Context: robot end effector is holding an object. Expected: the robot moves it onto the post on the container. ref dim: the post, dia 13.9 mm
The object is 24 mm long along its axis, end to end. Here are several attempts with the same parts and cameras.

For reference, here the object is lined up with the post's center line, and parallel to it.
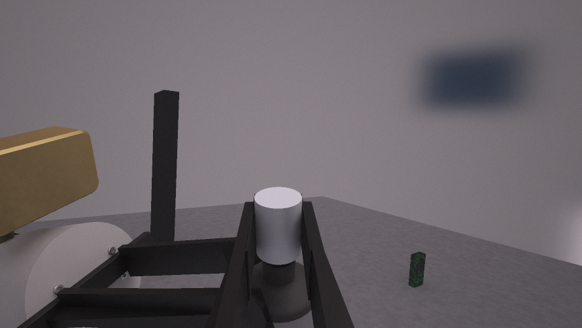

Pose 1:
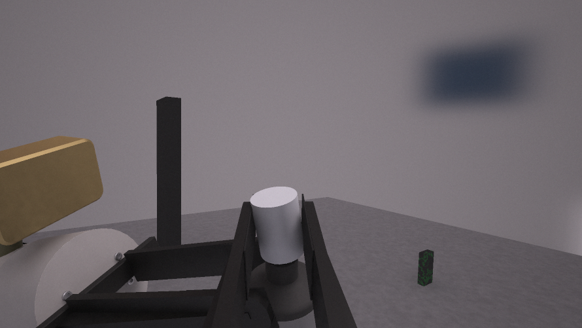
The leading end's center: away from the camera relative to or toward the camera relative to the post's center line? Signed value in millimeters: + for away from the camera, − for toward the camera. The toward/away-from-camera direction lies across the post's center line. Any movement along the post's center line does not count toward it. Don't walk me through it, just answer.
-2

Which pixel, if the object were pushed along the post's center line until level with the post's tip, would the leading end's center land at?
[283, 258]

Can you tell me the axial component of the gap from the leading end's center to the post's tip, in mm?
4 mm

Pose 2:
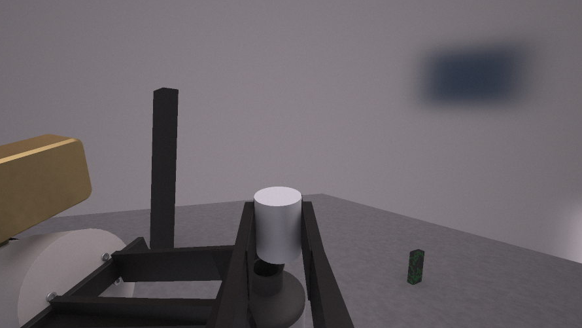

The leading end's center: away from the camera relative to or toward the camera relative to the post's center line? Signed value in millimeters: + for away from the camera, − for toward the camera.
0

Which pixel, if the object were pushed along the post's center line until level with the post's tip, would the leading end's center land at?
[279, 267]

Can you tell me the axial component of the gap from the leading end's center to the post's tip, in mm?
8 mm

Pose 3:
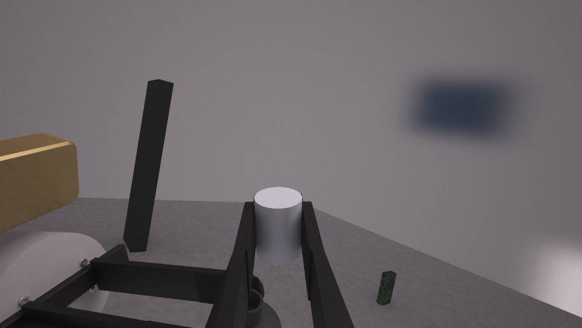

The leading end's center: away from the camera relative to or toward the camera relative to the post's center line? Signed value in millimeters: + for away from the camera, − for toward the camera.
3

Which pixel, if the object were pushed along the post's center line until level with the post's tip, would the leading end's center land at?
[271, 297]

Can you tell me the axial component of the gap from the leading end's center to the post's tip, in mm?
24 mm

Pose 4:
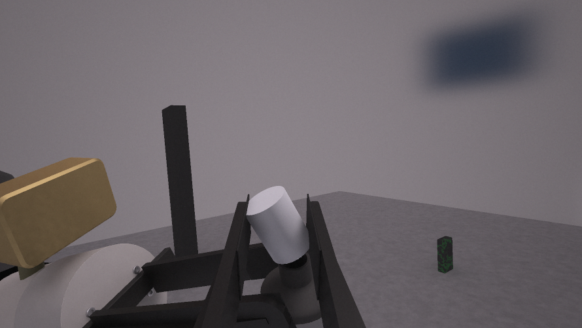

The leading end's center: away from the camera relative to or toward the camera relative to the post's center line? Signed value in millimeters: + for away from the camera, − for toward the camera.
-2

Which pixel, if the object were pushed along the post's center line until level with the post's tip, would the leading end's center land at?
[294, 262]

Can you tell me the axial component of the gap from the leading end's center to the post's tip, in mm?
7 mm

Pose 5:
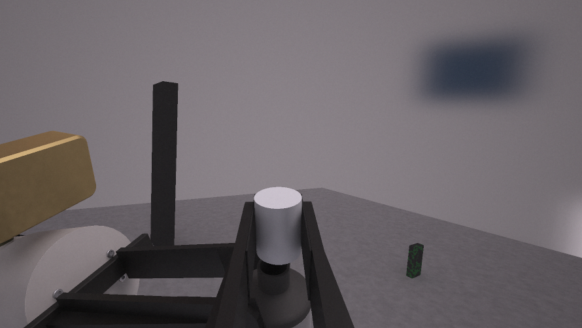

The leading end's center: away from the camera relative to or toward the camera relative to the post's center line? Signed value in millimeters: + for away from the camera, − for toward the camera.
0

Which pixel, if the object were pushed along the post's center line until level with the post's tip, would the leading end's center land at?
[278, 265]

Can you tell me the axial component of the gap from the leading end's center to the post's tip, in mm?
8 mm

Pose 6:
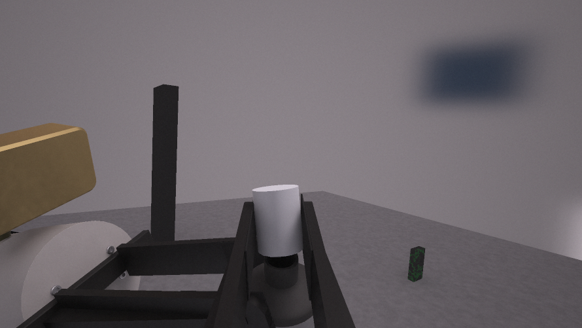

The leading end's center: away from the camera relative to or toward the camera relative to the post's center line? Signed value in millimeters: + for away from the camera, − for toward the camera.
0

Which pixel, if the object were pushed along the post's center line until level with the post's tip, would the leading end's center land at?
[281, 258]

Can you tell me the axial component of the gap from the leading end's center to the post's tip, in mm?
4 mm

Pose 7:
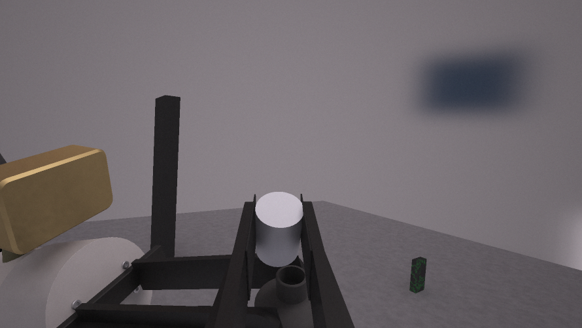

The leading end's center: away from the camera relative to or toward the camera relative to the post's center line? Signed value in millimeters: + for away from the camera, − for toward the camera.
2

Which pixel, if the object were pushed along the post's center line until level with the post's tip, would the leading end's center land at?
[277, 272]

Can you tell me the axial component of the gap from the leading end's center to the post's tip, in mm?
12 mm
